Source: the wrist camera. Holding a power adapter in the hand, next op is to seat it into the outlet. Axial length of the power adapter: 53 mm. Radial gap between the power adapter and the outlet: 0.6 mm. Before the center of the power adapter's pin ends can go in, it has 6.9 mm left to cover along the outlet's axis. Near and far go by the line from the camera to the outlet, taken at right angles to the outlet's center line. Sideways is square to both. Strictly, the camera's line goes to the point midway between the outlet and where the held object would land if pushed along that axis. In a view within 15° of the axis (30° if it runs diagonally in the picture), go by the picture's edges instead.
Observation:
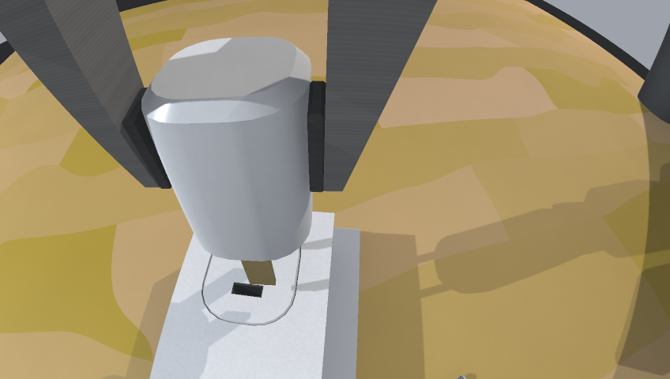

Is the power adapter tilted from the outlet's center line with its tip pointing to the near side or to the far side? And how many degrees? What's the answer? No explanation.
0°
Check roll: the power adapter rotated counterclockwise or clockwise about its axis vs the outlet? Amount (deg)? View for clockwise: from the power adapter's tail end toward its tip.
4° counterclockwise
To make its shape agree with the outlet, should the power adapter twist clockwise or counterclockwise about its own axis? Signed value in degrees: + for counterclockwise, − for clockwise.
-4
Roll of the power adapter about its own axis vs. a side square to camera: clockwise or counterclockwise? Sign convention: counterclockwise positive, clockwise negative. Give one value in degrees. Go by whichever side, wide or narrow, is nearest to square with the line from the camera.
-19
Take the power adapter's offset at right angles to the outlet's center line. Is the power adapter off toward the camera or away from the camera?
toward the camera
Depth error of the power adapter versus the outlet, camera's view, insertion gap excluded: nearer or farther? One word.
nearer
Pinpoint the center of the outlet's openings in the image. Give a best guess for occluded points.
(251, 269)
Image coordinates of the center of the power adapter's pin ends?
(265, 260)
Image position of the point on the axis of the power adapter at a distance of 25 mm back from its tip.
(250, 195)
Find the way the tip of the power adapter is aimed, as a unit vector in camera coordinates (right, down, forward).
[-0.04, 0.67, 0.74]
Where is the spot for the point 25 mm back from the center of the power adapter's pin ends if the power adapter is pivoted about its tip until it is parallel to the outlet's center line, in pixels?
(250, 195)
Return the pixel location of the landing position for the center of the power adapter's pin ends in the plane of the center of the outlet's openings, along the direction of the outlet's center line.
(269, 273)
